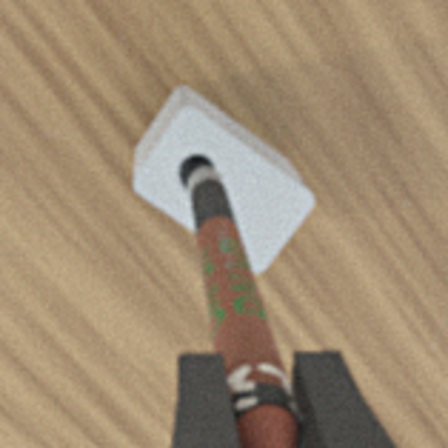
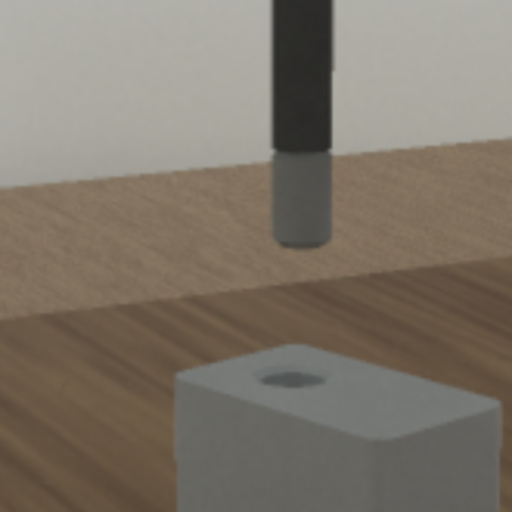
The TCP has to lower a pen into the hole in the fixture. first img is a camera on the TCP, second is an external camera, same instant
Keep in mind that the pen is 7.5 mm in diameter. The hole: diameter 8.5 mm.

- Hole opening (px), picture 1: (197, 173)
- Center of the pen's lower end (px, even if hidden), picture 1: (205, 183)
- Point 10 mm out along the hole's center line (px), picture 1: (199, 183)
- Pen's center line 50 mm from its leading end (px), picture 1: (222, 254)
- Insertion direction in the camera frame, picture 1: [-0.01, -0.45, 0.89]
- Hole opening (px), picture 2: (292, 375)
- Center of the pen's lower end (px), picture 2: (302, 244)
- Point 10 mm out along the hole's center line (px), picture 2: (292, 298)
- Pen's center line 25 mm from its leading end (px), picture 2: (302, 44)
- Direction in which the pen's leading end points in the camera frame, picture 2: [0.01, 0.97, 0.25]
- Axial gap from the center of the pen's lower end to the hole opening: 16.7 mm
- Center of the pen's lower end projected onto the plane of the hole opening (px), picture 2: (301, 373)
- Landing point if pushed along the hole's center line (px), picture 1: (201, 167)
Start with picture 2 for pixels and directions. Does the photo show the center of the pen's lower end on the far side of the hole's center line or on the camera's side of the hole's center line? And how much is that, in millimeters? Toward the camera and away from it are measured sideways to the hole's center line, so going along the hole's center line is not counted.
Far side, 1.1 mm
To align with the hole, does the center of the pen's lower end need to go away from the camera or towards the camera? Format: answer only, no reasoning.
Towards
